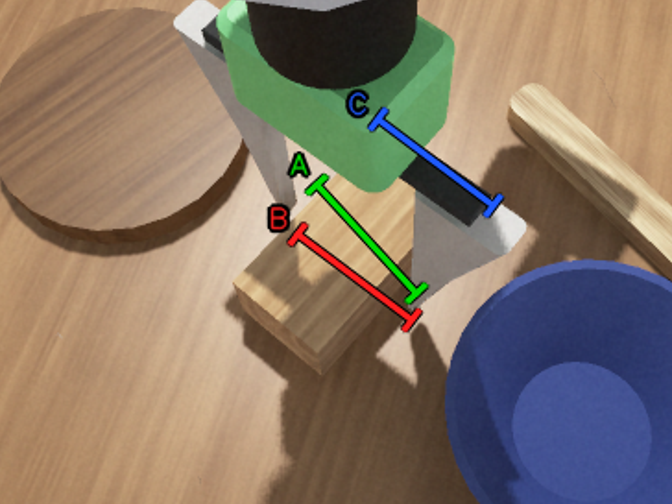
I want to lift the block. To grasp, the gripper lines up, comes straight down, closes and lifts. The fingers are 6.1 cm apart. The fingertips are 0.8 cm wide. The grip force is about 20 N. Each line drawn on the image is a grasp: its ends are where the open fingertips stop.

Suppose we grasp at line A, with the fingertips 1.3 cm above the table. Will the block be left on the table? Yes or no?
No
